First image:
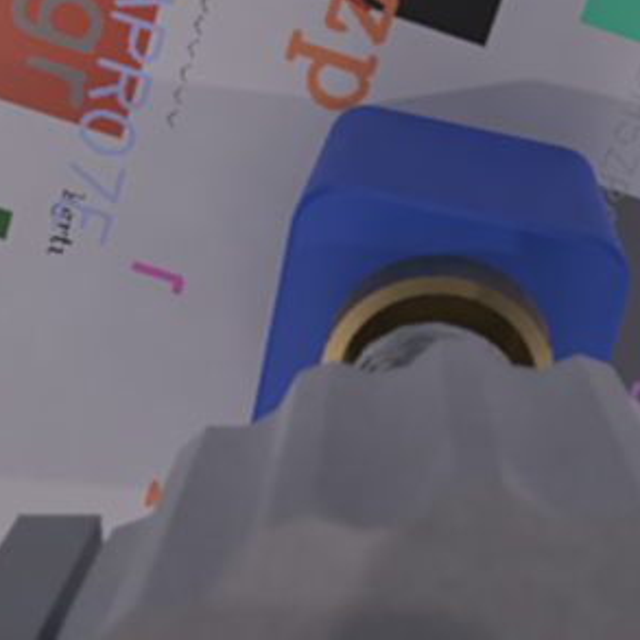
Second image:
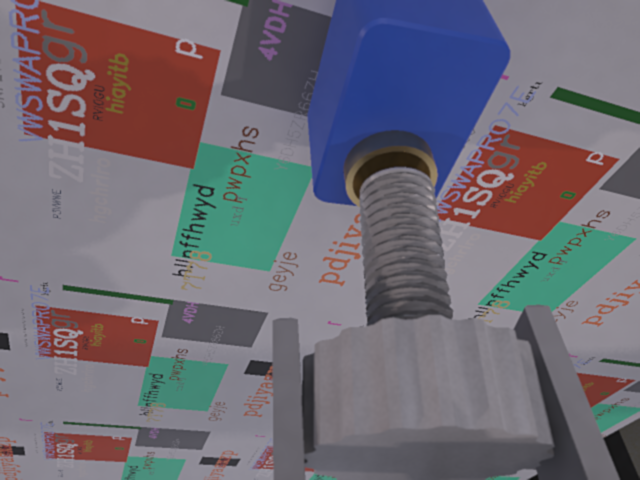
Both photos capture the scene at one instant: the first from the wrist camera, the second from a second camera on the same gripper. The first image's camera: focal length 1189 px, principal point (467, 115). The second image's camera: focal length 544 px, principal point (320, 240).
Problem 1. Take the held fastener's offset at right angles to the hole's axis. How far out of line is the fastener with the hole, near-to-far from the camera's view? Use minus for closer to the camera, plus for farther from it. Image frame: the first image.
+0.8 mm

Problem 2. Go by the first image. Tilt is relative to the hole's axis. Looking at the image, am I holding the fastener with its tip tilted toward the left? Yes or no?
Yes

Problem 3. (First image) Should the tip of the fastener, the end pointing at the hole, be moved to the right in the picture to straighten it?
Yes

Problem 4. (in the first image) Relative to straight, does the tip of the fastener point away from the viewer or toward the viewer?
away

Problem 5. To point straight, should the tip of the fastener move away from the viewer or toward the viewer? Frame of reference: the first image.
toward

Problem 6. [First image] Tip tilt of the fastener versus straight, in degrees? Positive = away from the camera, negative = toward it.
+7°
